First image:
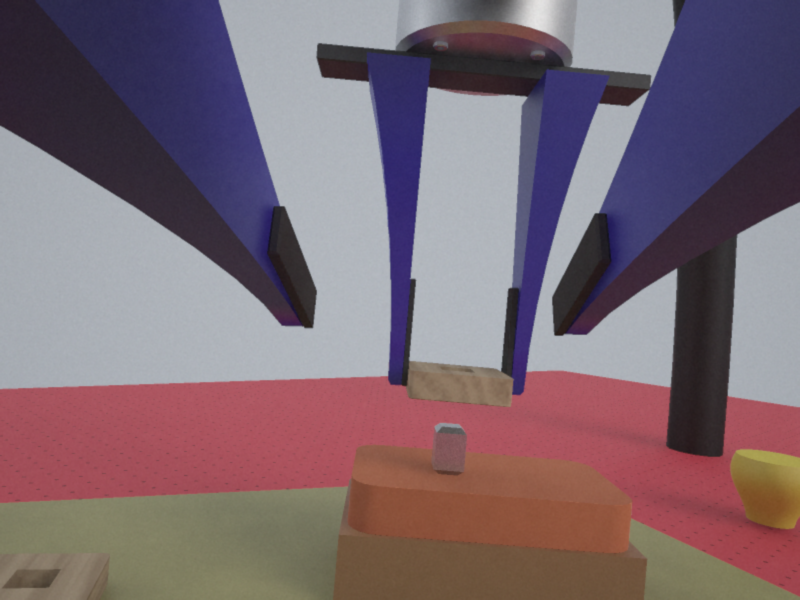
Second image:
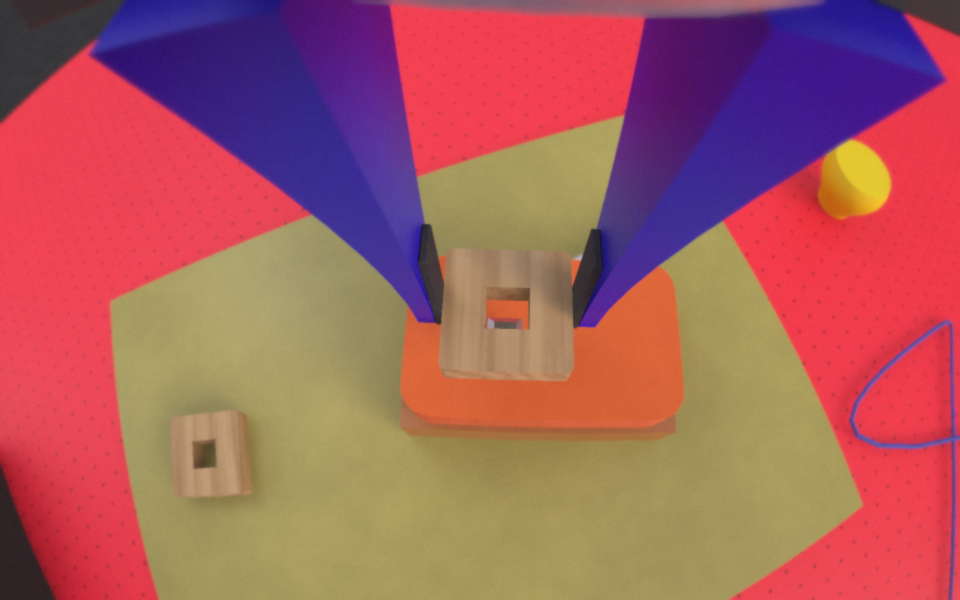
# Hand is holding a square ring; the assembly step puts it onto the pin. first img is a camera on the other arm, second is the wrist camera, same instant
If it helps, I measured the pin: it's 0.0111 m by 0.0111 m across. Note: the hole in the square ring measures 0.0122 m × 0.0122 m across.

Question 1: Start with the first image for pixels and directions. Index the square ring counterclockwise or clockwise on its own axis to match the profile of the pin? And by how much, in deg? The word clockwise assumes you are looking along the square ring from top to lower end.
0°
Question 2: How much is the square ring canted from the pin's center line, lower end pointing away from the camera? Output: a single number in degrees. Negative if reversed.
0
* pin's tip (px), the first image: [450, 425]
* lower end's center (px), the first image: [454, 395]
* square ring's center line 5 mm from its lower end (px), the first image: [455, 381]
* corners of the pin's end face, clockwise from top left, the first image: [440, 422], [459, 424], [461, 428], [442, 426]
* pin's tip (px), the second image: [505, 332]
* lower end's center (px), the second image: [506, 320]
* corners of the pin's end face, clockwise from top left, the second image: [493, 321], [516, 322], [516, 343], [493, 343]
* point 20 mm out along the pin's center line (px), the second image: [506, 309]
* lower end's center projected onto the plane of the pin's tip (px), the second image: [506, 332]
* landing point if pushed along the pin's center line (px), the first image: [451, 425]
